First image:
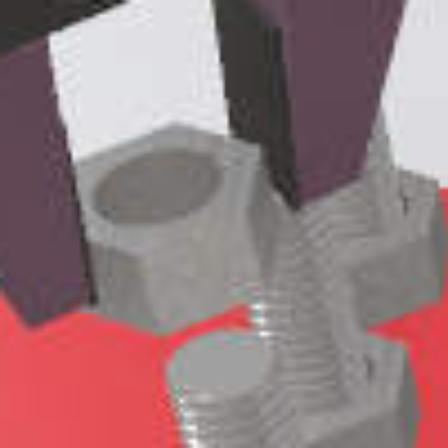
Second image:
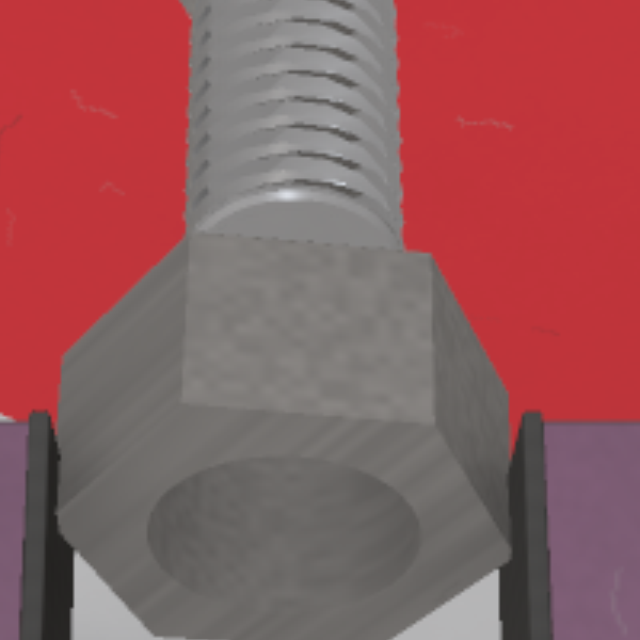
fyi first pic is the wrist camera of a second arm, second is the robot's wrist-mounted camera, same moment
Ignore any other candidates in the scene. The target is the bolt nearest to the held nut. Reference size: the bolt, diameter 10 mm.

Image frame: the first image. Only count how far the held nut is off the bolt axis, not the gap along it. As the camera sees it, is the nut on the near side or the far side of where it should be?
the far side

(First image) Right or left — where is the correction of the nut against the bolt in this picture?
Right

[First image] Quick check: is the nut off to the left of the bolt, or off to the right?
It's off to the left.

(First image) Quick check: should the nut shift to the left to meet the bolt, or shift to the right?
It should shift to the right.
